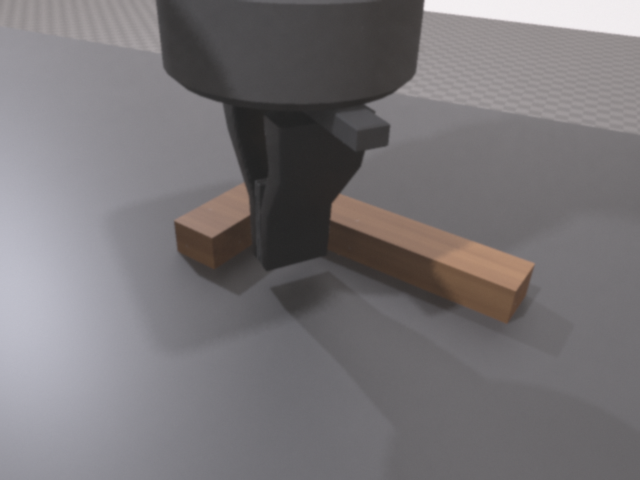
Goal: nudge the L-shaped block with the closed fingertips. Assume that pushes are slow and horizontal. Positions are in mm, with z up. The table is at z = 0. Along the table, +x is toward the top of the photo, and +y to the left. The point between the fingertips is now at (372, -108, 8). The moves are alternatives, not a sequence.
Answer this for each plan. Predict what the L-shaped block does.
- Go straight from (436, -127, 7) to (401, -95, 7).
It slides, and turns counterclockwise by about 25° (seen from above).
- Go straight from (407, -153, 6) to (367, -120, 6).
It slides, and turns clockwise by about 40° (seen from above).
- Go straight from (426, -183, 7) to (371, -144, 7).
It slides, and turns clockwise by about 25° (seen from above).
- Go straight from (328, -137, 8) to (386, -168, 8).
It slides, and turns counterclockwise by about 30° (seen from above).
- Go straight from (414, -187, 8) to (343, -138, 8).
It slides, and turns clockwise by about 45° (seen from above).
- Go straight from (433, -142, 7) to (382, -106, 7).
It slides, and turns counterclockwise by about 35° (seen from above).
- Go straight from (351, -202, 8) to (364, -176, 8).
It slides along with almost no turn.
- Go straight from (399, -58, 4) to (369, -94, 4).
It slides, and turns counterclockwise by about 25° (seen from above).
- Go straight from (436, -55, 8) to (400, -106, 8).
It slides along with almost no turn.
